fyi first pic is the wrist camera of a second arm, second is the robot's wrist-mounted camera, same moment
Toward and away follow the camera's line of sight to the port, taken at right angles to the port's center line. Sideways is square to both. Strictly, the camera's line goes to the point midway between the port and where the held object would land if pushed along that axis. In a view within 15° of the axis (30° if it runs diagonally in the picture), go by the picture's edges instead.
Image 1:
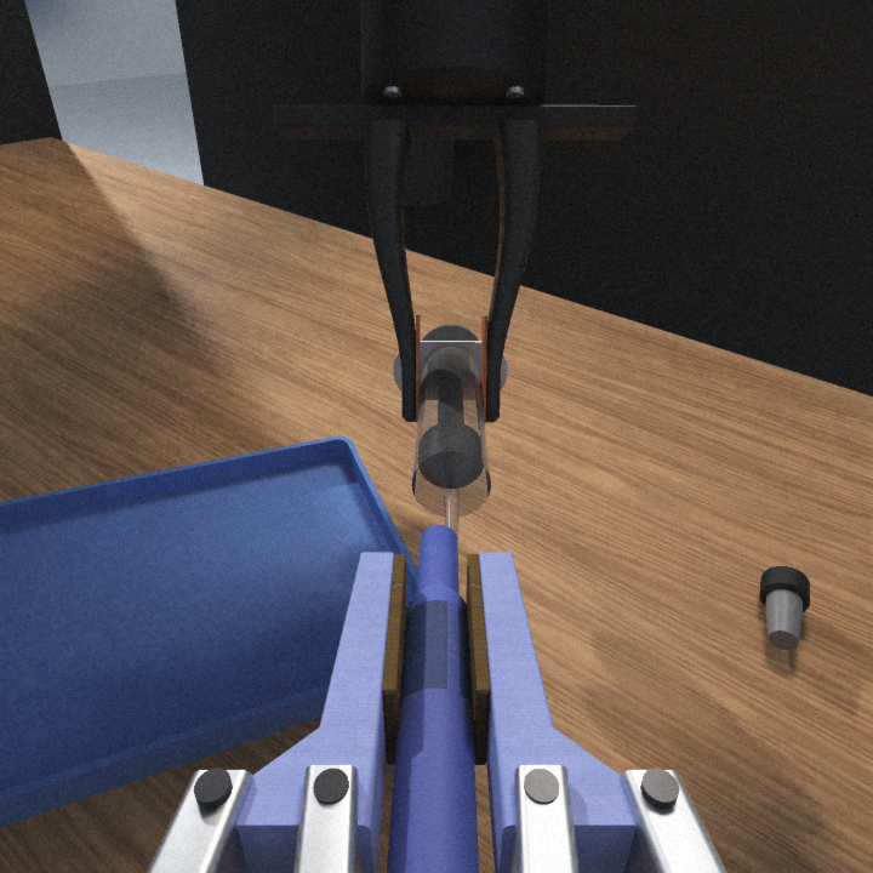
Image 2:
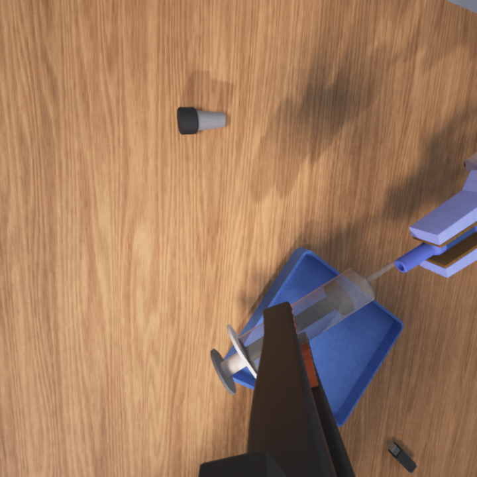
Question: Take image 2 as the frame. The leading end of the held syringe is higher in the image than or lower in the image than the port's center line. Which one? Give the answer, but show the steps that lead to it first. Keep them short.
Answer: Leading end at [392, 263], port at [399, 266]
Gap along the axis ≈ 2.7 mm
Pushed straight in, it lands at [396, 261]
Its miss has a component of 6.3 px toward the top of the picture
Scale that way ≈ 1.88 px/mm
Offset = 6.3 / 1.88 = 3.4 mm
=> Higher

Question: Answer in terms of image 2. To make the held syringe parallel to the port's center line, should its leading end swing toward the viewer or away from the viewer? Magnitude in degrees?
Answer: 0°
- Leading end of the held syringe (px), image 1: [451, 537]
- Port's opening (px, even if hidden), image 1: [438, 538]
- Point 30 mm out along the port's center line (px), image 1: [440, 469]
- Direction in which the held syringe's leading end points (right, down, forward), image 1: [-0.01, 0.49, -0.87]
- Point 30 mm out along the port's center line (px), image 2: [356, 293]
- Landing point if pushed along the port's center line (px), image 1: [452, 544]

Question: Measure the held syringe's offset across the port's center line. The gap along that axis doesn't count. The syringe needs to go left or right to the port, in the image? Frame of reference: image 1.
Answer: Left
